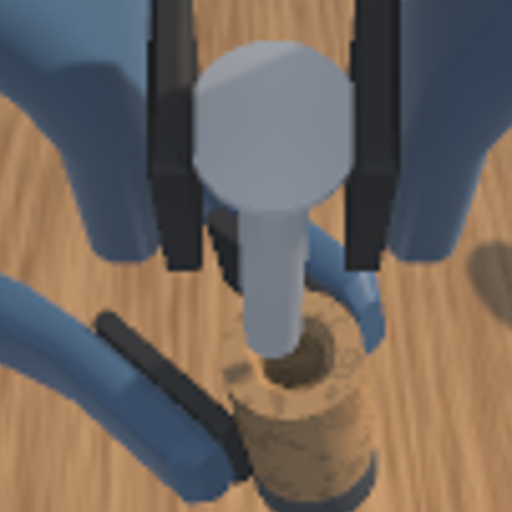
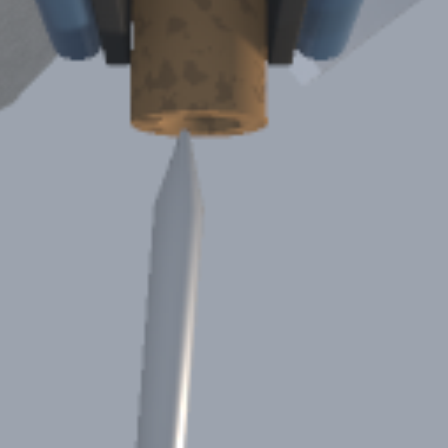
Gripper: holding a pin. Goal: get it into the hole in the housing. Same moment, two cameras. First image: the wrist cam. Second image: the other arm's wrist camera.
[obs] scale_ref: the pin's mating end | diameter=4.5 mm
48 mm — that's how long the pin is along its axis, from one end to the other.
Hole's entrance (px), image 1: (291,353)
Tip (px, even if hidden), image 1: (272,352)
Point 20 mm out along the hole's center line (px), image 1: (264,224)
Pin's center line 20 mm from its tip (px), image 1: (272,280)
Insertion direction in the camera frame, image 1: [0.13, 0.37, 0.92]
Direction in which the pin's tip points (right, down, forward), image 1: [0.02, 0.16, 0.99]
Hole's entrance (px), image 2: (199,124)
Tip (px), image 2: (185,130)
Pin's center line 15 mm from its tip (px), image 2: (172,297)
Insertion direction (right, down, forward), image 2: [0.00, -1.00, 0.08]
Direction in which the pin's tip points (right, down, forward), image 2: [0.08, -0.98, -0.16]
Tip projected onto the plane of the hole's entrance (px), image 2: (185,122)
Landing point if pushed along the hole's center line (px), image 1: (273,356)
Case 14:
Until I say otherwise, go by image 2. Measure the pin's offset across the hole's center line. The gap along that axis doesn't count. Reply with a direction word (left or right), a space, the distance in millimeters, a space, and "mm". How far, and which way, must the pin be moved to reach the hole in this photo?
right 1.2 mm
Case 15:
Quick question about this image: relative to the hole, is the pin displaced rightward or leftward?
It's displaced leftward.
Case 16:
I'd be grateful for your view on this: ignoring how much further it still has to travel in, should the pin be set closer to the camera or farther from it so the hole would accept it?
farther
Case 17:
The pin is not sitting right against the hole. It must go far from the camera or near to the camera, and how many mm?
Far from the camera, by 0.9 mm.
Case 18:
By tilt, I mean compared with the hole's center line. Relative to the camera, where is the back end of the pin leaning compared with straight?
Away from the camera
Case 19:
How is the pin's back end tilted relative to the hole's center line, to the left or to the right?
Left
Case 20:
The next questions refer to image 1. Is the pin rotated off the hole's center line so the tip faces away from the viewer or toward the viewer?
Away
